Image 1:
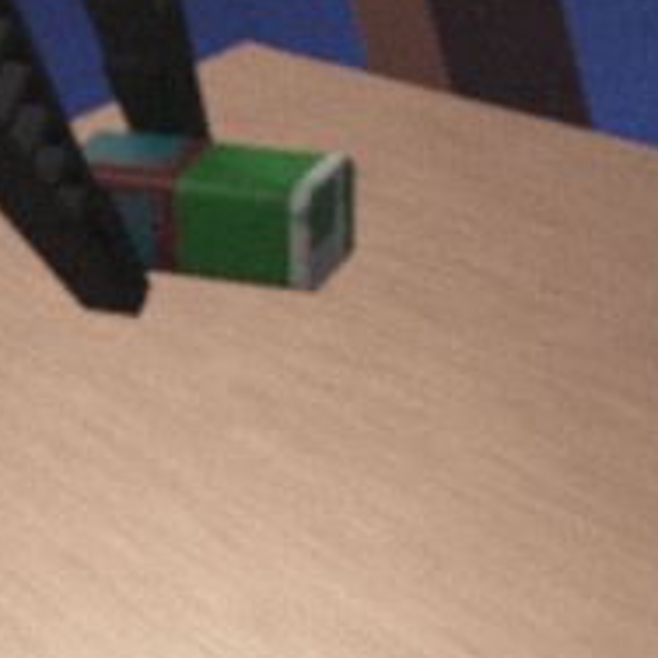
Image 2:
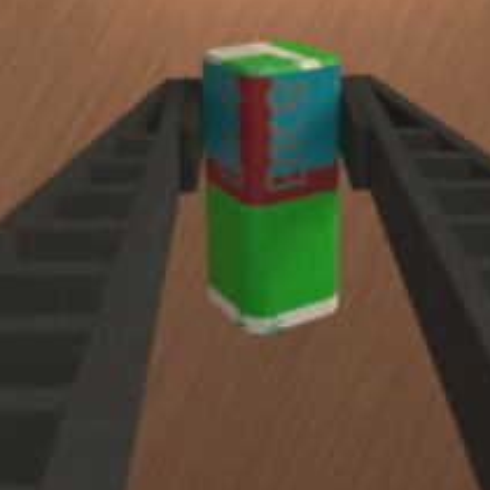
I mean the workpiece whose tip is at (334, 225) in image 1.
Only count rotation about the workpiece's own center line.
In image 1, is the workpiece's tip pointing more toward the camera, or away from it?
Toward
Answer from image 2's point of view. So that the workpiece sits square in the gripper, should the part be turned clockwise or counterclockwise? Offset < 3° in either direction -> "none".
Clockwise
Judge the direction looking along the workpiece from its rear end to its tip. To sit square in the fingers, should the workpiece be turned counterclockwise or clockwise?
Clockwise
